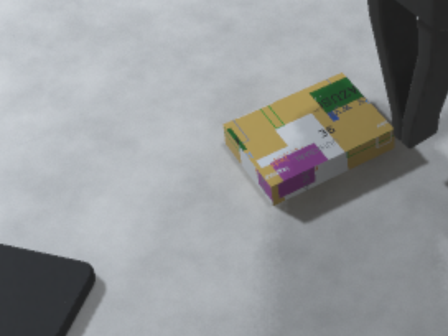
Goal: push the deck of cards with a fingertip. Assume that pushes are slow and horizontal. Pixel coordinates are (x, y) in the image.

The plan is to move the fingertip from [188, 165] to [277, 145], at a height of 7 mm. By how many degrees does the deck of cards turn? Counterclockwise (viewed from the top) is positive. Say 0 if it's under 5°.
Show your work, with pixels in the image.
In the image, it goes mostly right.
The center of mass is at [309, 136].
The push's line passes through the center of mass.
Pushing right, through the center of mass, slides it with almost no turn.
Answer: 0
